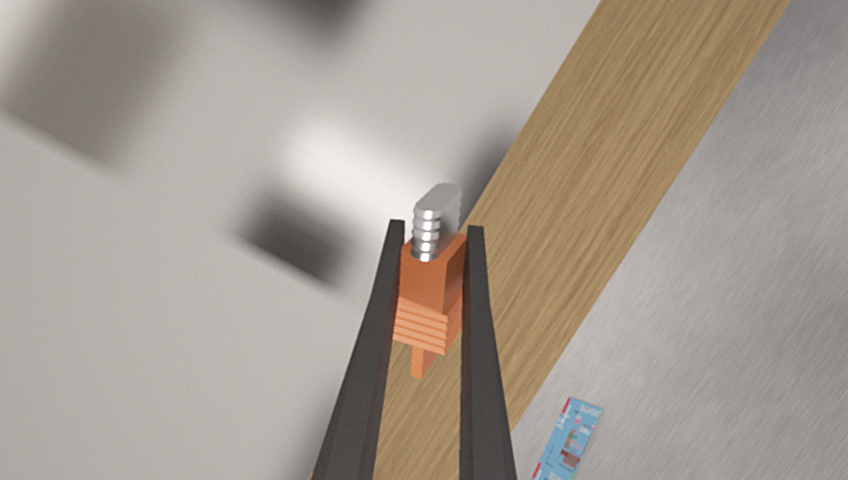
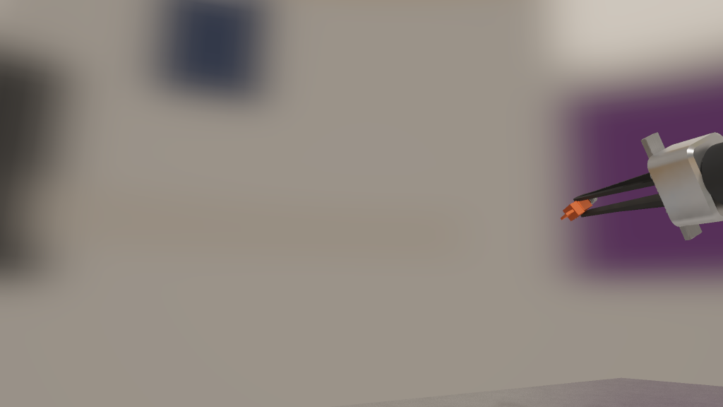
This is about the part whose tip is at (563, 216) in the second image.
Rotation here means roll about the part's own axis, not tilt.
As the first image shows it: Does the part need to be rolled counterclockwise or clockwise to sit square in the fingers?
Counterclockwise
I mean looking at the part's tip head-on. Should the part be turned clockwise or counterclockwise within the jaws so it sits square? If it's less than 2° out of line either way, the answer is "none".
Clockwise
